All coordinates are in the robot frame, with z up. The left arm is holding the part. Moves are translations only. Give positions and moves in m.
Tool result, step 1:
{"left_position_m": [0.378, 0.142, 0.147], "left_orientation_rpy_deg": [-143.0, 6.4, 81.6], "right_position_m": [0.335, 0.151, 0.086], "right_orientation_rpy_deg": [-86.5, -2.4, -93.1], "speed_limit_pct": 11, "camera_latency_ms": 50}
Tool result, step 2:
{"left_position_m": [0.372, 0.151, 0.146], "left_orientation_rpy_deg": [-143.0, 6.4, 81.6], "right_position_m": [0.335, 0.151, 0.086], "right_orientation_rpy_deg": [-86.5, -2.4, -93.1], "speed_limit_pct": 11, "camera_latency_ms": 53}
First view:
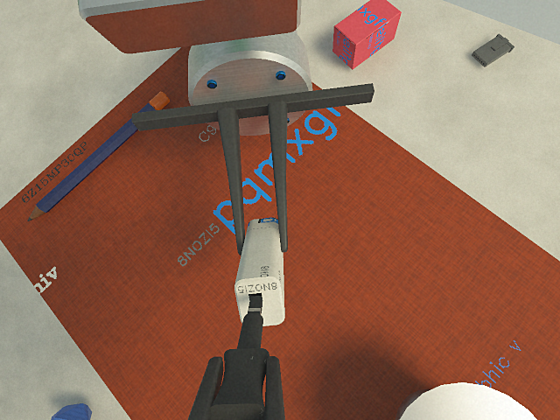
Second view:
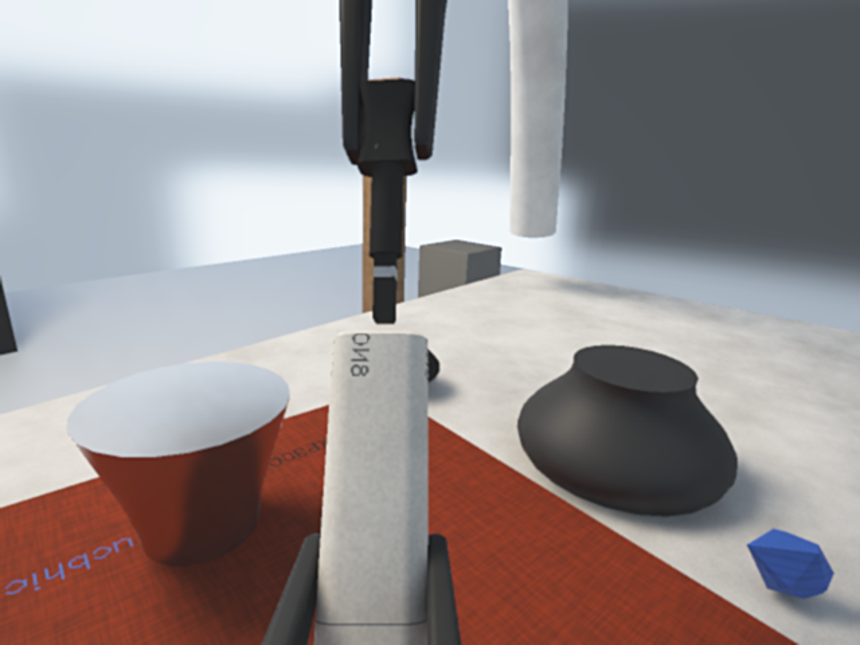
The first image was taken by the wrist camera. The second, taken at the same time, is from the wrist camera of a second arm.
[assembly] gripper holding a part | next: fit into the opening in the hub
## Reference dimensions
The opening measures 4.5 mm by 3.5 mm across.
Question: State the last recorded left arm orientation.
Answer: [-143.0, 6.4, 81.6]
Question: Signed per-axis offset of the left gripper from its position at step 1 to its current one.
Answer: [-0.006, 0.009, -0.001]
